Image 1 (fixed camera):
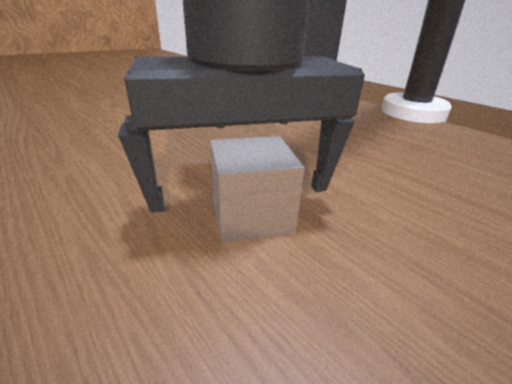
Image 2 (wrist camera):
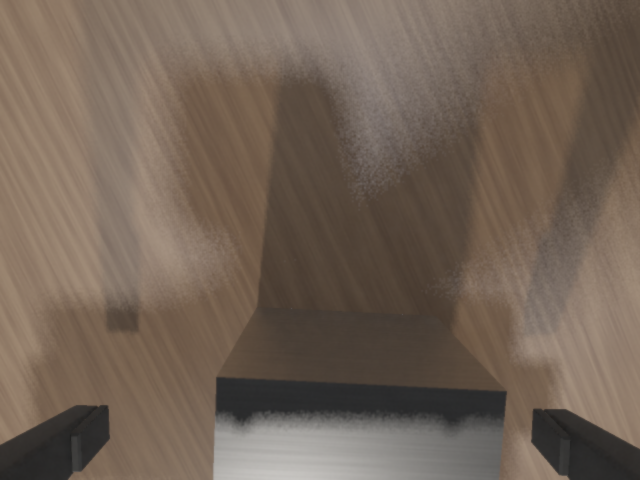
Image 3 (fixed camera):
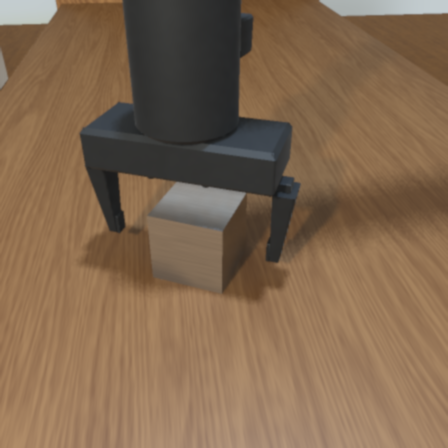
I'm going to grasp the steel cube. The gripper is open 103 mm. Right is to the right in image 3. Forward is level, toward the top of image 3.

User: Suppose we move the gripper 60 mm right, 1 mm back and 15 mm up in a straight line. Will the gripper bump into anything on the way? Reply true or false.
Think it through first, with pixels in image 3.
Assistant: Path of the gripper's tip: (192, 243) to (282, 226)
Height above the table: 15 mm to 30 mm
After 37 mm, a finger hits the steel cube at (170, 222).
Answer: true
